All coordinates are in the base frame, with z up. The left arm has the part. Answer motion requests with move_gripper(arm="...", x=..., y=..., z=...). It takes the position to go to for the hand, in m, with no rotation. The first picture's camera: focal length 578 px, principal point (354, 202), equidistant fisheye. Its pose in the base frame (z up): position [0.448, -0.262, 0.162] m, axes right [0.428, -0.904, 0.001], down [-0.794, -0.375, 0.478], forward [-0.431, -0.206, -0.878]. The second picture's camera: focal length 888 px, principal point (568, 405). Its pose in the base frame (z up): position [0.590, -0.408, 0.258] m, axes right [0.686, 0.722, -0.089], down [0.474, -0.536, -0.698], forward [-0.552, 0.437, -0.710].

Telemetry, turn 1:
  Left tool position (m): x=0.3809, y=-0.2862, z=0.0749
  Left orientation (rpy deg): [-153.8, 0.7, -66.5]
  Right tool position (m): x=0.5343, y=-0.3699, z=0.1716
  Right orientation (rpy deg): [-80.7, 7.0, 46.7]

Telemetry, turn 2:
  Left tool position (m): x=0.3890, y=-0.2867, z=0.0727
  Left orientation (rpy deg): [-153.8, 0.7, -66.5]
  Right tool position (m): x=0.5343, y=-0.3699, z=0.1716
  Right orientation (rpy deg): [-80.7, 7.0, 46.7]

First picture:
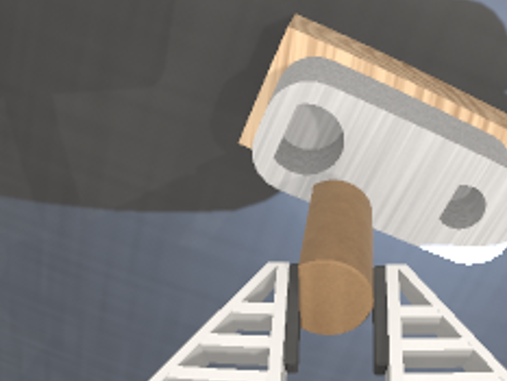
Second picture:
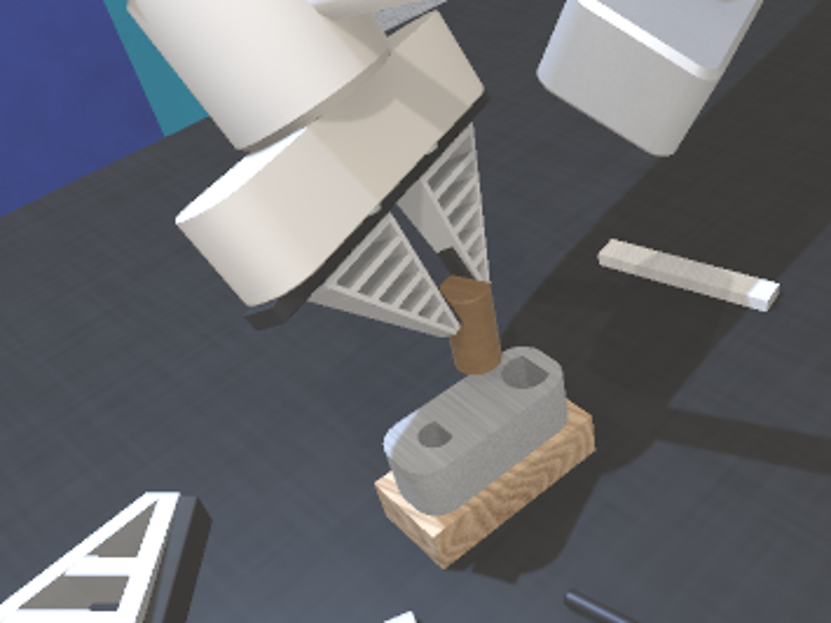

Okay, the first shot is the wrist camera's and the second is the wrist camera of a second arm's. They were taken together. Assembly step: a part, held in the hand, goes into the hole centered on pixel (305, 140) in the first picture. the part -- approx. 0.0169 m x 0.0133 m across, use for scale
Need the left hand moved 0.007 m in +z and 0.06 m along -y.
move_gripper(arm="left", x=0.3890, y=-0.3467, z=0.0797)
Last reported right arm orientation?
[-80.7, 7.0, 46.7]
